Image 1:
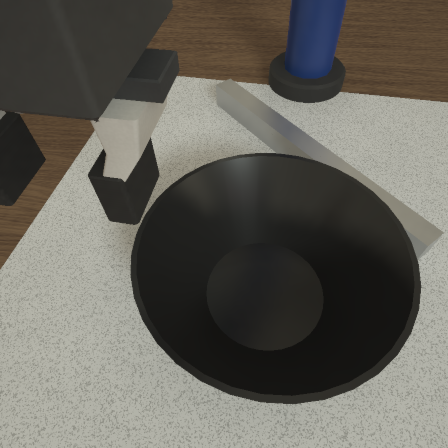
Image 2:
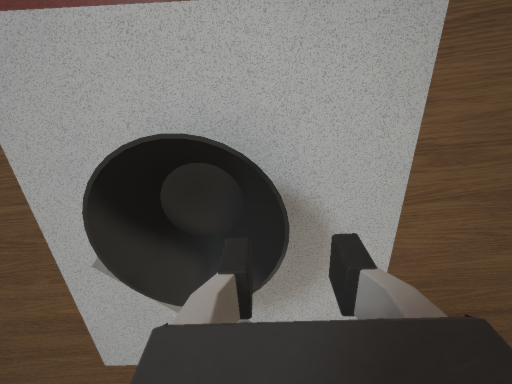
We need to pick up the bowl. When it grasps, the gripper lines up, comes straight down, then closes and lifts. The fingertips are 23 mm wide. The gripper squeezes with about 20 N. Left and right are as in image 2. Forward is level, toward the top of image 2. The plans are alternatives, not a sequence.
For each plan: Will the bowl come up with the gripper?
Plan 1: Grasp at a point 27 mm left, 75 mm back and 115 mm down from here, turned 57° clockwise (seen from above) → No
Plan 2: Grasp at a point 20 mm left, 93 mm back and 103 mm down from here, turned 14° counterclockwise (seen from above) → No
